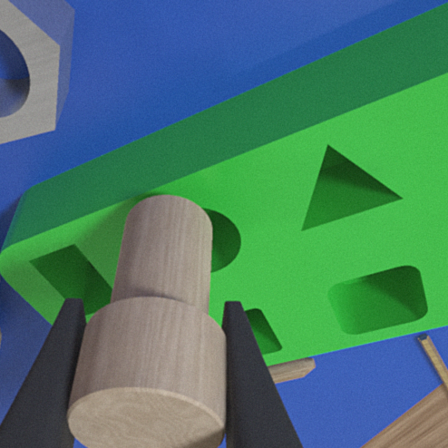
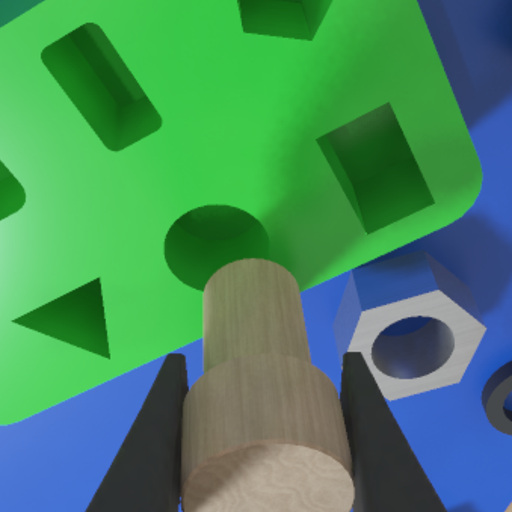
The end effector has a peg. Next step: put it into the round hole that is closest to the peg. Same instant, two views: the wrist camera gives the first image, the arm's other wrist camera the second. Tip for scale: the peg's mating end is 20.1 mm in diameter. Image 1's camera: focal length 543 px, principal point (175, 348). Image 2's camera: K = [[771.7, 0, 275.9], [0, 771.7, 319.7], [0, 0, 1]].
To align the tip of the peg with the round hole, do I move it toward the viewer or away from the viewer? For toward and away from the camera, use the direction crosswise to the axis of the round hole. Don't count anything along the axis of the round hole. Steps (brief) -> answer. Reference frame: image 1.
Image 1: tip at (168, 230), round hole at (196, 243)
Image 2: tip at (251, 298), round hole at (217, 250)
Let g be the gap along the axis, d the offset away from image 1's camera, and s the offset to the right in image 1
s ≈ -7.0 mm
In image 1 it looks -2.4 mm out along the axis: 0.67 g + 0.74 d + 0.03 s = -2.4
In image 2 it looks 10.0 mm out along the axis: 0.56 g - 0.83 d - 0.01 s = 10.0
Solving: g = 5.7 mm, d = -8.1 mm
So: away
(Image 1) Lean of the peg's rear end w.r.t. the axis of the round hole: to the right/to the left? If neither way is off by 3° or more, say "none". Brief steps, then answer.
Tip at (168, 230)
50 mm back along its center line: (146, 422)
If it were straight, that would be at (148, 421)
The difference has a component of 1.4 px to the left
At about 5.7 px/mm, that's 1.4 / 5.7 = 0.2 mm
Its rear end leans asin(0.2 / 50) = 0° that way
So: none
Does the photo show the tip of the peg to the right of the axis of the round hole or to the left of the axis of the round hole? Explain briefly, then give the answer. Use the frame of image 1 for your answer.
Tip at (168, 230), round hole at (196, 243)
Gap along the axis ≈ 5.7 mm
Pushed straight in, it lands at (170, 214)
Its miss has a component of 28.7 px to the left
Scale that way ≈ 4.12 px/mm
Offset = 28.7 / 4.12 = 7.0 mm
So: left
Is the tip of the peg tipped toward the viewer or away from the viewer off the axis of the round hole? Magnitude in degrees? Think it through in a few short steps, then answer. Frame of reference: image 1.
If it were straight, the peg would be seen about 41° from end-on
It's seen about 41° from end-on
Its rear end leans 41 - 41 = 0°
So: 0°
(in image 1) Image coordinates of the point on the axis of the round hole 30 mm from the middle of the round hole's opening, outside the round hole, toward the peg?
(191, 337)
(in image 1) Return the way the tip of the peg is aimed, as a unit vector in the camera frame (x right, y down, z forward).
[0.07, -0.80, 0.59]
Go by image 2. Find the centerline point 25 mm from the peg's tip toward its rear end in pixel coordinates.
(258, 381)
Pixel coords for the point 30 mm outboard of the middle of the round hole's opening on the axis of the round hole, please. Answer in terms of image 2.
(219, 346)
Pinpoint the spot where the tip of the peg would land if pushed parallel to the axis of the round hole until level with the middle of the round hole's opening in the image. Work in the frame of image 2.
(250, 282)
